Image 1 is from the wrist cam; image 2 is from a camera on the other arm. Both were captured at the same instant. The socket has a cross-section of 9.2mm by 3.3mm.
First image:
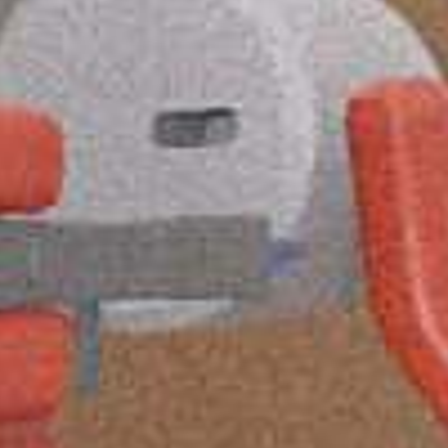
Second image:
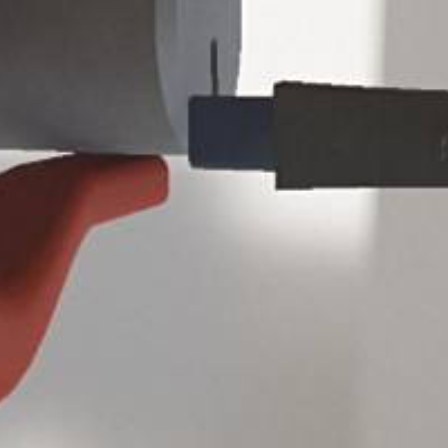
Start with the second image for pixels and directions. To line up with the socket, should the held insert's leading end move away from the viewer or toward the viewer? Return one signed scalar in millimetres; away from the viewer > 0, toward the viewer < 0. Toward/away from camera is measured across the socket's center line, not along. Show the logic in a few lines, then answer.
The second image: tip at (191,131), socket at (214,71)
The first image: tip at (262,256), socket at (194,128)
Let g be the gap along the axis, d the offset away from the second image's camera, and s the offset downward in the second image
s ≈ 7.5 mm
In the second image it looks -2.8 mm out along the axis: 0.97 g + 0.26 d - 0.01 s = -2.8
In the first image it looks 10.6 mm across the axis (down is positive): -1.0 d - 0.03 s = 10.6
Solving: g = 0.1 mm, d = -10.8 mm
Final answer: 10.8
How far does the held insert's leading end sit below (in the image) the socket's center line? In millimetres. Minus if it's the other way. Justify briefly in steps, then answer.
Tip at (191,131), socket at (214,71)
Gap along the axis ≈ 0.2 mm
Pushed straight in, it lands at (190,131)
Its miss has a component of 60.4 px toward the bottom of the picture
Scale that way ≈ 8.0 px/mm
Offset = 60.4 / 8.0 = 7.6 mm
Final answer: 7.6
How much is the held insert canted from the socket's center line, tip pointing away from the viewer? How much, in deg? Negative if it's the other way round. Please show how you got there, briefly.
Tip at (191,131)
20 mm back along its center line: (359,136)
If it were straight, that would be at (359,136)
The difference has a component of 0.0 px toward the viewer
At about 1.14 px/mm, that's 0.0 / 1.14 = 0.0 mm
Its rear end leans asin(0.0 / 20) = 0° that way
Final answer: 0
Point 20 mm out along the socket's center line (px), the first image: (76,118)
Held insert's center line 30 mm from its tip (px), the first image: (82,261)
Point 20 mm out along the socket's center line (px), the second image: (369,72)
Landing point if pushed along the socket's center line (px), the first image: (262,256)
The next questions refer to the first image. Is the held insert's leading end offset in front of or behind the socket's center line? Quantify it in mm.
In front, 7.2 mm
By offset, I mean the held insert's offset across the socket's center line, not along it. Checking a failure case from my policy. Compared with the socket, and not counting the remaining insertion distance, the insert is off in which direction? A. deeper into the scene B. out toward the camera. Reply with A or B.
B
